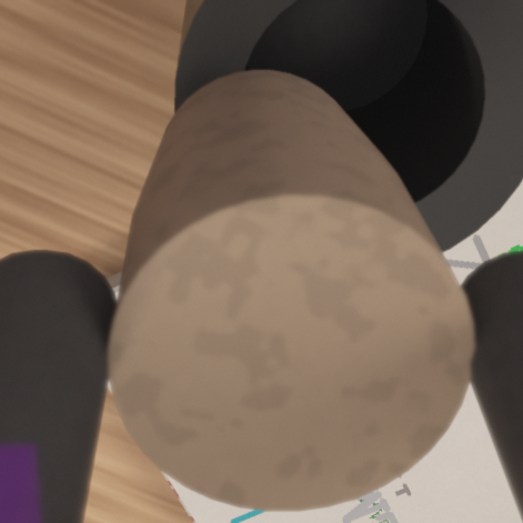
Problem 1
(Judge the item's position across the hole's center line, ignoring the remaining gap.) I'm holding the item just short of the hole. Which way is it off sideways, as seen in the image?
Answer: Left.

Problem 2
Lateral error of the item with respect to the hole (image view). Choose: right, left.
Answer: Left

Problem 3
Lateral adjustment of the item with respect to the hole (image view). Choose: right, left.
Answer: Right

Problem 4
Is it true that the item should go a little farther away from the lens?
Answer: No

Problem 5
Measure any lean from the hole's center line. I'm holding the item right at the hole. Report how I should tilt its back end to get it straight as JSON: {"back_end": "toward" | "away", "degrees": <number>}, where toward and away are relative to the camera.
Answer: {"back_end": "toward", "degrees": 2.4}

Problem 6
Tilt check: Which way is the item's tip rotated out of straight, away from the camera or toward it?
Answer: The tip is rotated 2.4° toward the camera.

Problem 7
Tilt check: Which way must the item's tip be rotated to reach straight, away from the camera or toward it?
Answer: The tip must be rotated 2.4° away from the camera.

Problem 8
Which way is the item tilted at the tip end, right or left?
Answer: Left

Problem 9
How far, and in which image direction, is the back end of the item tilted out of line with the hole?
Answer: 1.6° to the right

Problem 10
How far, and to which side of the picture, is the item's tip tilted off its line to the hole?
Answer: 1.6° to the left
